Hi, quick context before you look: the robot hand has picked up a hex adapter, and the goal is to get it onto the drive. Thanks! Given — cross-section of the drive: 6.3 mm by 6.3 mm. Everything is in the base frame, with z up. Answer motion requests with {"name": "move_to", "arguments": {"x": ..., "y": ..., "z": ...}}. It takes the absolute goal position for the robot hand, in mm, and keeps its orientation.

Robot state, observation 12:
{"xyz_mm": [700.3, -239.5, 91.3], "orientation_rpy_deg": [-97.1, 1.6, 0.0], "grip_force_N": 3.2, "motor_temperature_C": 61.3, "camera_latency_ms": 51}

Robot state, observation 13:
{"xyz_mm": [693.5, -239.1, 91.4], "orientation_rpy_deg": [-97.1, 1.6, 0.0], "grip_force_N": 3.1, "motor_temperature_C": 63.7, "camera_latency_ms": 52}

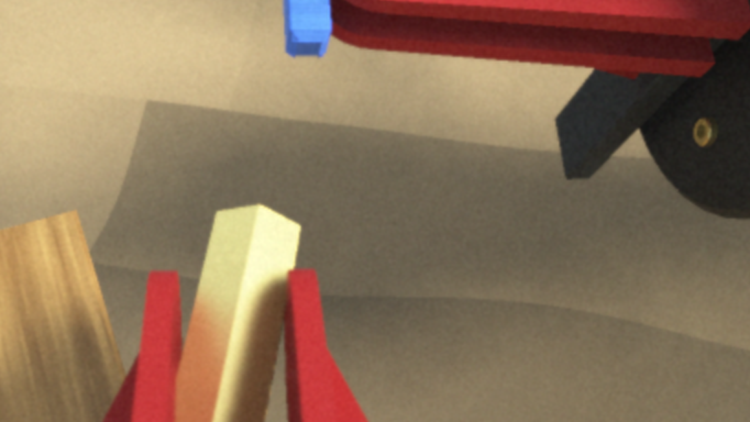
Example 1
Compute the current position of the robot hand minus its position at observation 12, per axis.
[-6.8, 0.4, 0.1]

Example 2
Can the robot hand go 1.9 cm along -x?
{"name": "move_to", "arguments": {"x": 674.5, "y": -239.1, "z": 91.4}}
